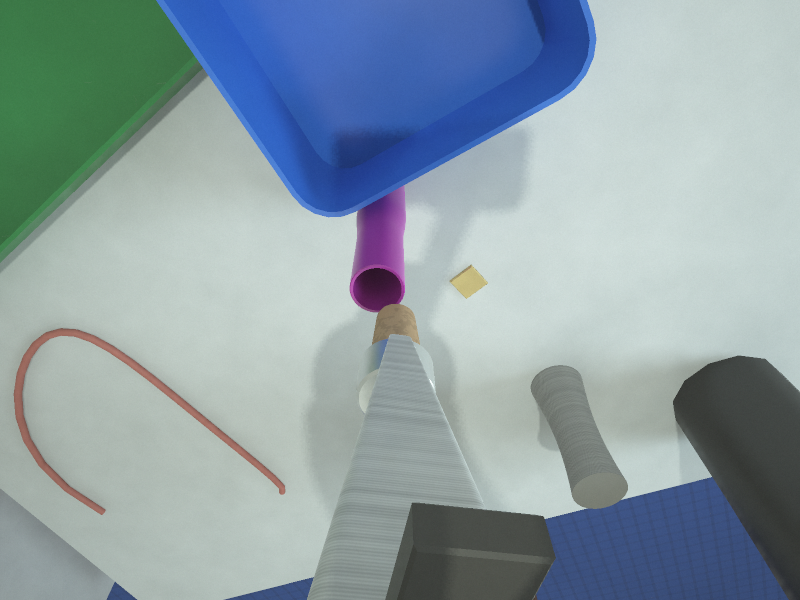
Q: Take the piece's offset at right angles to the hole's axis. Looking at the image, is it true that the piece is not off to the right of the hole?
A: No
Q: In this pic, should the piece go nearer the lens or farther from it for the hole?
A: Nearer
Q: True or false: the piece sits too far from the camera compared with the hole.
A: True
